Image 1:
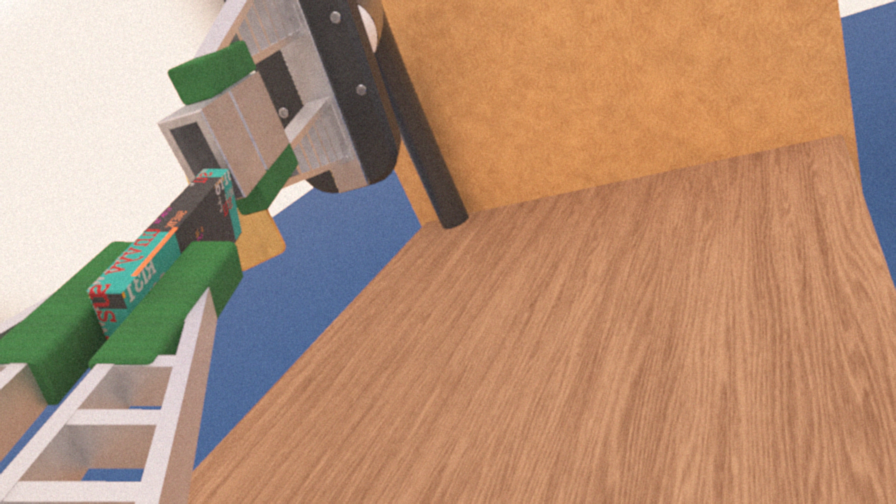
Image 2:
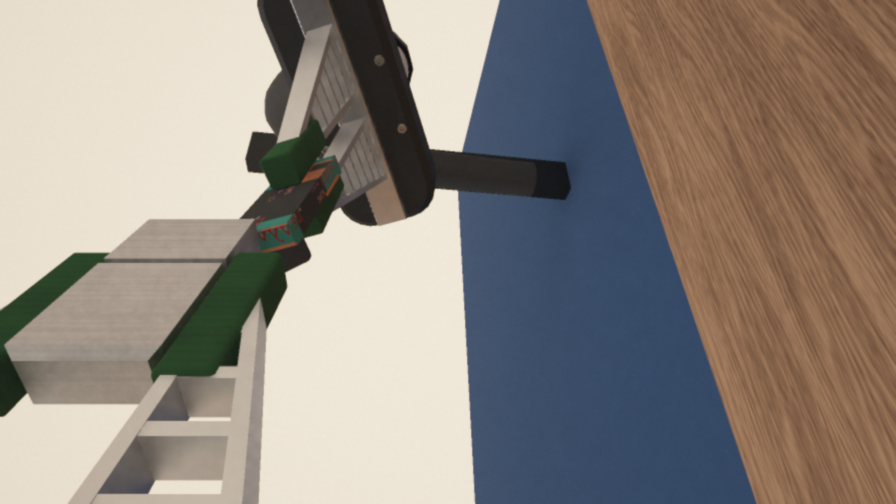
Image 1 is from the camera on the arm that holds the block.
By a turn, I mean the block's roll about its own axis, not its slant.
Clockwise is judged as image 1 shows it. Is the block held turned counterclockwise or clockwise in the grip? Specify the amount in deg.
0 degrees
